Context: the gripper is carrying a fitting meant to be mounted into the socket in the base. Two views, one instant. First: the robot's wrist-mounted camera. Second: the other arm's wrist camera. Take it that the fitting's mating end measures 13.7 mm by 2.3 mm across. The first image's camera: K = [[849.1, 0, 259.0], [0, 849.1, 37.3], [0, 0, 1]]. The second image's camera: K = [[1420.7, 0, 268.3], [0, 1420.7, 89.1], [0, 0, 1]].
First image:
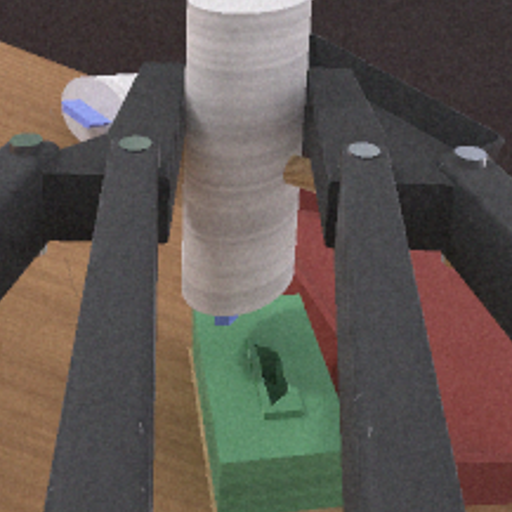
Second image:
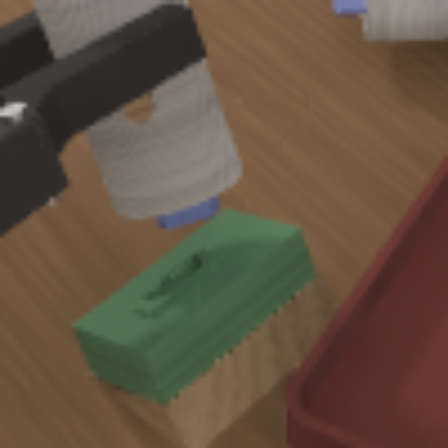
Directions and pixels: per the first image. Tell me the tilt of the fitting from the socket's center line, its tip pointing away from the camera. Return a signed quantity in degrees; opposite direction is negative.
0.0

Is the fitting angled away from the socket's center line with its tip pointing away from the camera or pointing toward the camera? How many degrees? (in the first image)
0.0°

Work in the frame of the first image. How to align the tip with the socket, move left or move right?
right

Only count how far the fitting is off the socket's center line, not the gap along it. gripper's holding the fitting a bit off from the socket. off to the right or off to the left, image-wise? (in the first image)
to the left

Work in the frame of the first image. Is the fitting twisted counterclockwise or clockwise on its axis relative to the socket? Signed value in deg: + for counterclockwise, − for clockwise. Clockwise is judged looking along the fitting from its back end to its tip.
-39.1

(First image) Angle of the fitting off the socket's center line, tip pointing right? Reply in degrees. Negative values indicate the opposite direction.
-0.2

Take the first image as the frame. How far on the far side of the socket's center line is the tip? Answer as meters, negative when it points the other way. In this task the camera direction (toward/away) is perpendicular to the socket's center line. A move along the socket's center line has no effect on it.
0.010

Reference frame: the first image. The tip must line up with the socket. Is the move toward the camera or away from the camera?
toward
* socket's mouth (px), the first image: (272, 371)
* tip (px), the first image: (237, 310)
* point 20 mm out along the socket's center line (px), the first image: (277, 280)
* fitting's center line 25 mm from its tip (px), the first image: (242, 198)
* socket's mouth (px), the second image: (175, 279)
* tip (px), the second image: (190, 220)
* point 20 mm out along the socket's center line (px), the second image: (144, 196)
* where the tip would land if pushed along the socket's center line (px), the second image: (199, 244)
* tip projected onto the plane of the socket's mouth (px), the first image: (236, 335)
